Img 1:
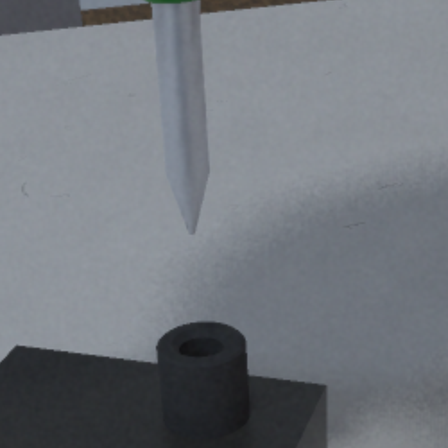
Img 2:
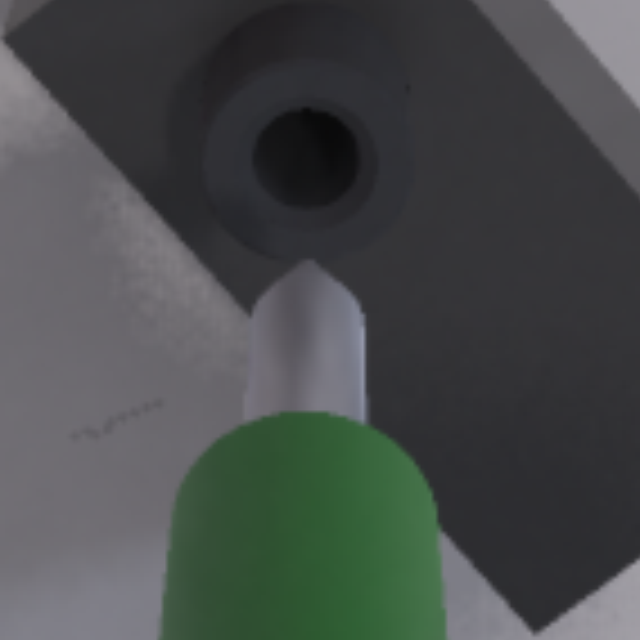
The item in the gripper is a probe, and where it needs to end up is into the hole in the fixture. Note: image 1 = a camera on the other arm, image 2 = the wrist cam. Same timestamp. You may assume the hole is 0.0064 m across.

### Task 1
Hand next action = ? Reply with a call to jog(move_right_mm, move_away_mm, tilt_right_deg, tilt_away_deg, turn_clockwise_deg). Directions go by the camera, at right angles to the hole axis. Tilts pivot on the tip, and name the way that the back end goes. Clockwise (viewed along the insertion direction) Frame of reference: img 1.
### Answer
jog(0.0, 0.0, 0, 0, 0)
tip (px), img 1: (191, 233)
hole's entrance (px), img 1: (200, 342)
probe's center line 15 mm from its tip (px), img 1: (184, 125)
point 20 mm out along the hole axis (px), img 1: (190, 212)
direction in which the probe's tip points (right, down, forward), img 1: [0.06, 0.86, 0.50]
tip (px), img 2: (308, 266)
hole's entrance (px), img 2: (306, 164)
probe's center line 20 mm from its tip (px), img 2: (306, 414)
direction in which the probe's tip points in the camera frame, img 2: [0.01, -0.28, 0.96]
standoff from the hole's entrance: 17 mm
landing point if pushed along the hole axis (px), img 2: (307, 164)
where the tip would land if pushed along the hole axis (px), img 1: (200, 342)

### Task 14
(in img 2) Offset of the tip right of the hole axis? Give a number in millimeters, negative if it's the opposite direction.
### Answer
0

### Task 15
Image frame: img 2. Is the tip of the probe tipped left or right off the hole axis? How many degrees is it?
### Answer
0 deg

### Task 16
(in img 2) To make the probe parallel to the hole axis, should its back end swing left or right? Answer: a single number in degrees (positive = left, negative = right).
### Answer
0
